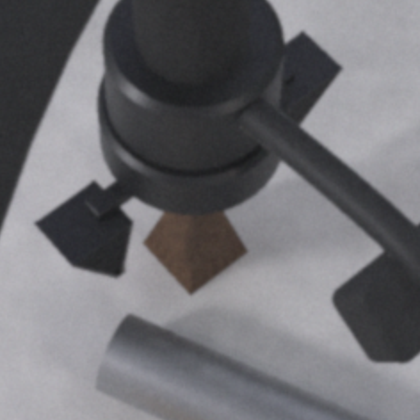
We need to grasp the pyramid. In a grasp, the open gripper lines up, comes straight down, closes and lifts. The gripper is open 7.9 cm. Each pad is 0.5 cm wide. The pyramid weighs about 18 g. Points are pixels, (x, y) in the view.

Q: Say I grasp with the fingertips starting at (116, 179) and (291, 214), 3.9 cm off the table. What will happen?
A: It slips out as the fingers close.
